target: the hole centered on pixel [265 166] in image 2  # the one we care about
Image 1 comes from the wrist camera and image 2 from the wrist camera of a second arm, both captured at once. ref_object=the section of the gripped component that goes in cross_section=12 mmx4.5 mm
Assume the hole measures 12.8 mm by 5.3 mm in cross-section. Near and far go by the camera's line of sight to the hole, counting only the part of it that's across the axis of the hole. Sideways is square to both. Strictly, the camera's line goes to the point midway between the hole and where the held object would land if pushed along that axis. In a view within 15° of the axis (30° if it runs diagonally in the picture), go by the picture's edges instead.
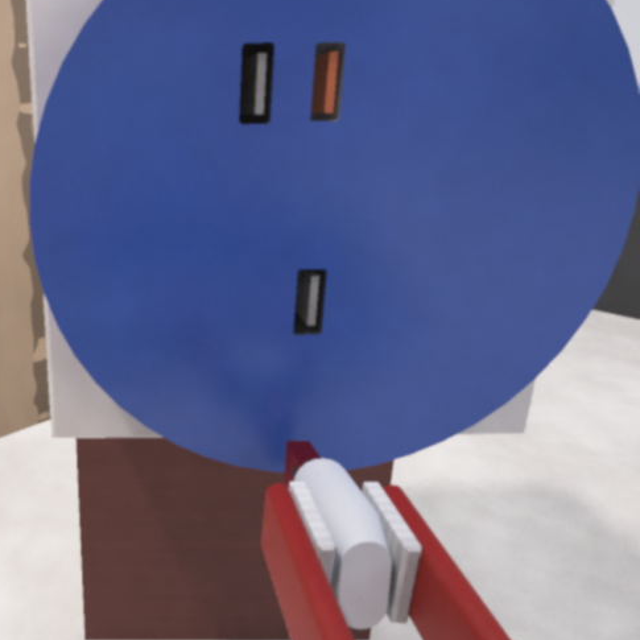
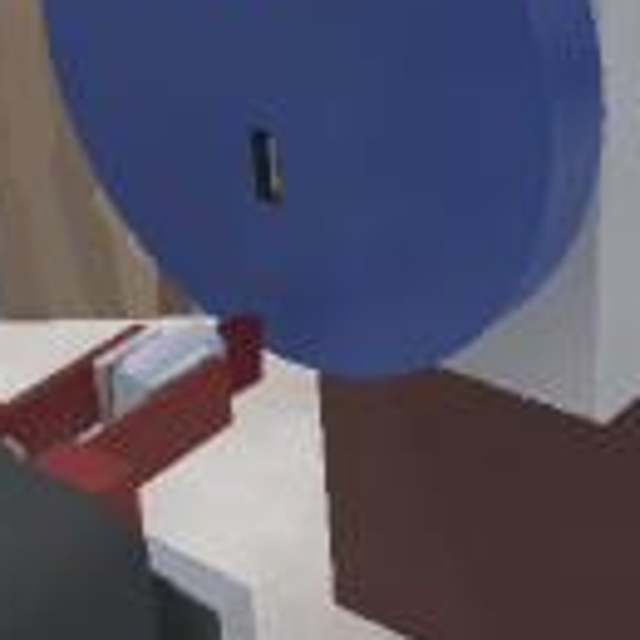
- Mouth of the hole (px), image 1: (309, 302)
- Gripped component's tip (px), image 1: (296, 469)
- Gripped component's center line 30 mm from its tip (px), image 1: (362, 583)
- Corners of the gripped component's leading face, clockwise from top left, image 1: (286, 440), (309, 440), (305, 498), (282, 497)
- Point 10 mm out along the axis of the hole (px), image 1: (329, 322)
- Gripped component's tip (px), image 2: (254, 346)
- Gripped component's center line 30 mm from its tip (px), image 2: (129, 407)
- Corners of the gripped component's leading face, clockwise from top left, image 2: (244, 310), (264, 318), (263, 381), (244, 373)
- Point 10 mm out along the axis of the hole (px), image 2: (224, 189)
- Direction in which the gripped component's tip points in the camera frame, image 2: [0.69, -0.33, 0.65]
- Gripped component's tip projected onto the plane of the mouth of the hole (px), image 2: (272, 334)
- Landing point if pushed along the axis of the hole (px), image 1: (288, 454)
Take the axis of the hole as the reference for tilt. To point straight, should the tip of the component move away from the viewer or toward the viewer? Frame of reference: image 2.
toward
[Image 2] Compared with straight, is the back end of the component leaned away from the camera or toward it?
Toward the camera
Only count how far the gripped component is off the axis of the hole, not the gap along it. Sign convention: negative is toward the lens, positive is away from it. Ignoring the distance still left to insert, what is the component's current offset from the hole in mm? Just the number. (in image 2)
20.7
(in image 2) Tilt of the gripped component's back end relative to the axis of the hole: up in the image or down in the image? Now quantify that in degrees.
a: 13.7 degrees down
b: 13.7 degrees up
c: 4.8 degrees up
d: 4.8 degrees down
c
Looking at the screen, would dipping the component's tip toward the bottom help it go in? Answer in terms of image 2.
No
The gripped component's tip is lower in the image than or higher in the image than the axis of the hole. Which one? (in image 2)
Lower
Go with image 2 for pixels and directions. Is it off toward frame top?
No
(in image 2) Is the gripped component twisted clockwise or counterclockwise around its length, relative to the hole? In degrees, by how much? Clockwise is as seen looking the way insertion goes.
Clockwise, 1.3 degrees
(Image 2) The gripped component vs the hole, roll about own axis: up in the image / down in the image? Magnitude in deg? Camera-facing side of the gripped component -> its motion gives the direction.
Down, 1.3 degrees
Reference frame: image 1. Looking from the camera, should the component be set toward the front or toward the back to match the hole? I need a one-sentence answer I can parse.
It should be set toward the front.
